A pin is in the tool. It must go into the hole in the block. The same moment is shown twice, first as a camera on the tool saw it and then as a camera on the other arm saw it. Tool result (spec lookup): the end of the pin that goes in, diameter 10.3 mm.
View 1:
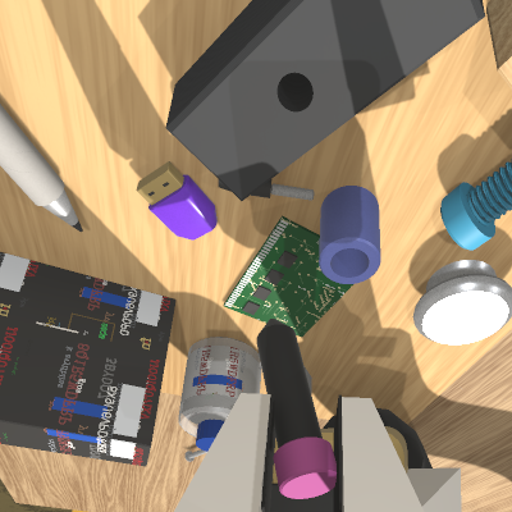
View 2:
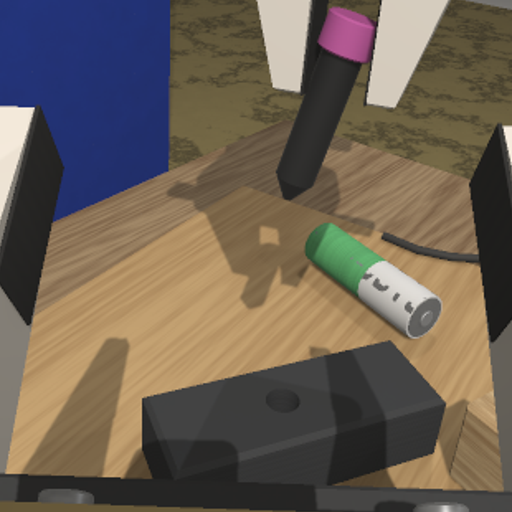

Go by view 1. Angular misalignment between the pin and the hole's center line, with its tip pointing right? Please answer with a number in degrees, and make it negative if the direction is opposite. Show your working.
Tip at (272, 321)
30 mm back along its center line: (293, 414)
If it were straight, that would be at (264, 423)
The difference has a component of 28.1 px right
At about 4.22 px/mm, that's 28.1 / 4.22 = 6.7 mm
Its rear end leans asin(6.7 / 30) = 13° that way, so its tip points left
Answer: -13
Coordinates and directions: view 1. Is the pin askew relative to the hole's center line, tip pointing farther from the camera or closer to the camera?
Farther
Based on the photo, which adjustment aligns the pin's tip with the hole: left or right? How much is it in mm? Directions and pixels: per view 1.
Right, 1.9 mm
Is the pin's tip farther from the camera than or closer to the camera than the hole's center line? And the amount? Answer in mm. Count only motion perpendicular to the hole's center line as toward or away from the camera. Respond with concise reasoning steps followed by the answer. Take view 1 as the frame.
View 1: tip at (272, 321), hole at (295, 92)
View 2: tip at (286, 198), hole at (282, 400)
Let g be the gap along the axis, d the offset away from view 1's camera, and s the offset to the right in view 1
s ≈ -1.9 mm
In view 1 it looks 48.3 mm out along the axis: 0.51 g + 0.86 d + 0.01 s = 48.3
In view 2 it looks 50.5 mm out along the axis: 0.74 g - 0.65 d - 0.18 s = 50.5
Solving: g = 77.0 mm, d = 10.5 mm
Answer: Farther, 10.5 mm
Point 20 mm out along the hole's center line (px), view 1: (292, 136)
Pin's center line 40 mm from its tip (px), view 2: (343, 53)
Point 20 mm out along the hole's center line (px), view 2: (288, 351)
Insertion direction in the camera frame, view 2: [-0.08, 0.88, 0.47]
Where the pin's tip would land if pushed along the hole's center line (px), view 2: (265, 420)
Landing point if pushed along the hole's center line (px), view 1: (286, 127)
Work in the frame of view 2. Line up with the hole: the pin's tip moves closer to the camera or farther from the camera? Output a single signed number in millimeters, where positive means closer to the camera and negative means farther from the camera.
-9.6
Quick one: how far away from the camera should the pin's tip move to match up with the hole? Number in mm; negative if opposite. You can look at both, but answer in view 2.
9.6
